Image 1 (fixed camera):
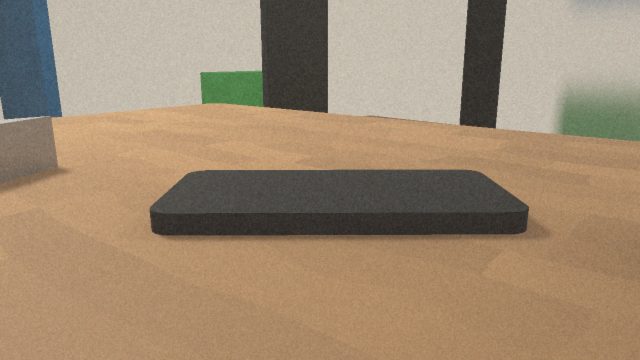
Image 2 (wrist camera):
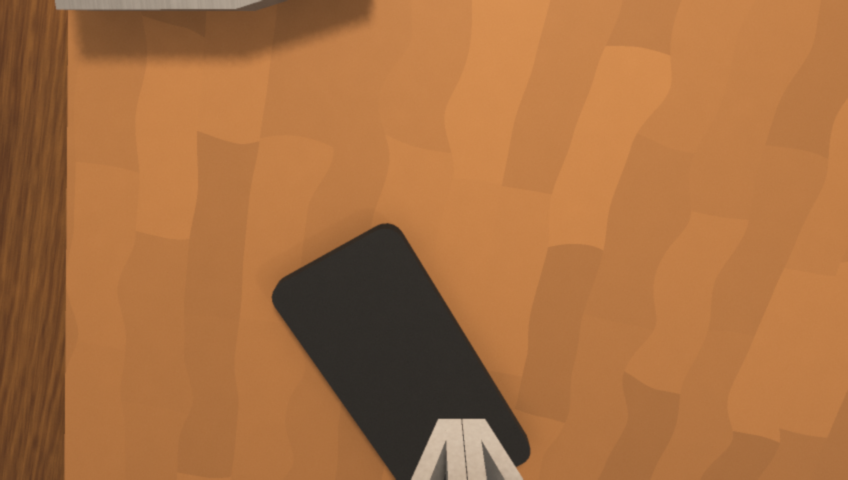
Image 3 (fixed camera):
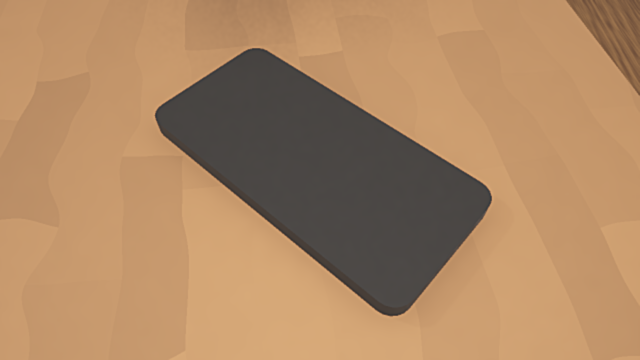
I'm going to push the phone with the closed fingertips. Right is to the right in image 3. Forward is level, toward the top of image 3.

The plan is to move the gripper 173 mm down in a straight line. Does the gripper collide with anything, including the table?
Yes
